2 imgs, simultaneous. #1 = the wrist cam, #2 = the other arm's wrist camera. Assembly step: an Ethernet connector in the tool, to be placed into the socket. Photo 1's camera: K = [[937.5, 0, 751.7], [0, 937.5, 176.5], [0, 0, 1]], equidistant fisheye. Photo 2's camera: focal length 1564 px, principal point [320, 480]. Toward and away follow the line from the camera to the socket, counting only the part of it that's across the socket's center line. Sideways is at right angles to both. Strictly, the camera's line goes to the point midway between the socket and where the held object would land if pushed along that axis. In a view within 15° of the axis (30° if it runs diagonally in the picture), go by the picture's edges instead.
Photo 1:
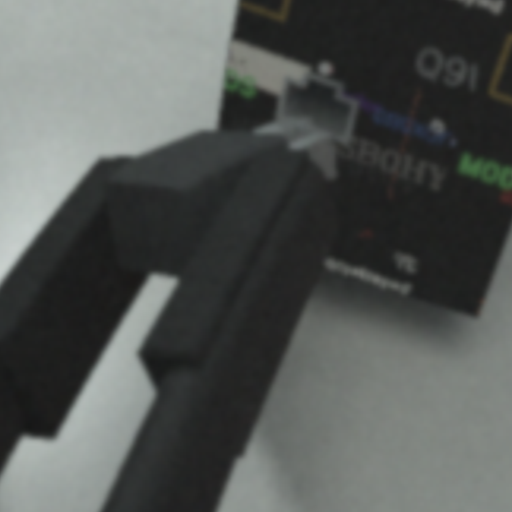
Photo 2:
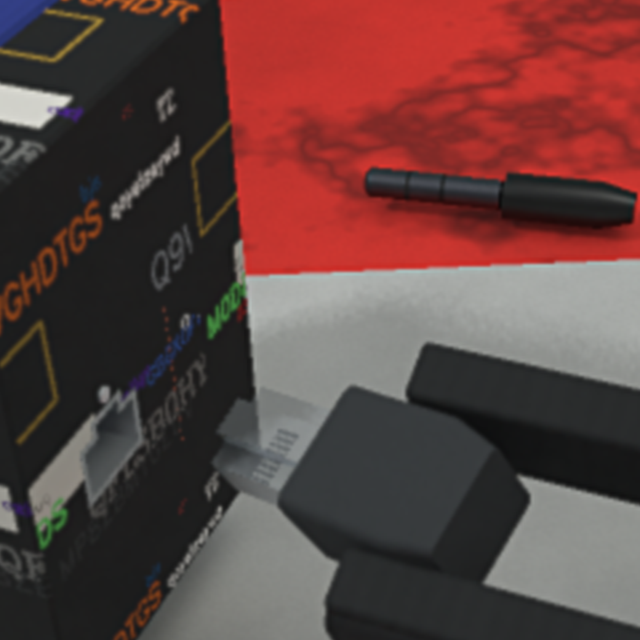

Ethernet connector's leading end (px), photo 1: [304, 152]
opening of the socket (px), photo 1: [316, 109]
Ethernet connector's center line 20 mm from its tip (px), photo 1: [226, 190]
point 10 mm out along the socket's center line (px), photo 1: [297, 140]
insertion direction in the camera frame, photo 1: [-0.07, -0.55, 0.83]
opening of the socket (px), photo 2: [112, 447]
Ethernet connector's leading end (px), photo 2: [247, 438]
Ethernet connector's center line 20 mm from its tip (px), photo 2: [368, 483]
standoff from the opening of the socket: 18.0 mm
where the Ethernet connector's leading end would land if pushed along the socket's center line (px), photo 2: [120, 405]
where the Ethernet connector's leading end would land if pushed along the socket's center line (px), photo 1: [339, 96]
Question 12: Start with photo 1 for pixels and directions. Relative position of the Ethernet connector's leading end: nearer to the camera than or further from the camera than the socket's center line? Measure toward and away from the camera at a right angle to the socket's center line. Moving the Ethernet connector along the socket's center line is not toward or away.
nearer
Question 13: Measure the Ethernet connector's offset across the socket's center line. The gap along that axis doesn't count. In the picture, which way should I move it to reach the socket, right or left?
left
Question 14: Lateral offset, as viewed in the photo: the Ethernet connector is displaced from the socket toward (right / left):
Right
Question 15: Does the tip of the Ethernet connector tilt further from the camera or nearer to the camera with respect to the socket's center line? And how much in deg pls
5 degrees further
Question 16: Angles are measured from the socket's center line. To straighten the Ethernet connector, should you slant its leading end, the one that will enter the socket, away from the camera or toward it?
toward
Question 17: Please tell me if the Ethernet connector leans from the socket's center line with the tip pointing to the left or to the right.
right
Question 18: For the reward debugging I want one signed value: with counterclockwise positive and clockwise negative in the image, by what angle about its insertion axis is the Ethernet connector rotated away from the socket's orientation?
24°
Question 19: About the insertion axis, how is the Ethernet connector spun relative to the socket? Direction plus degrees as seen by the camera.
CCW 24°
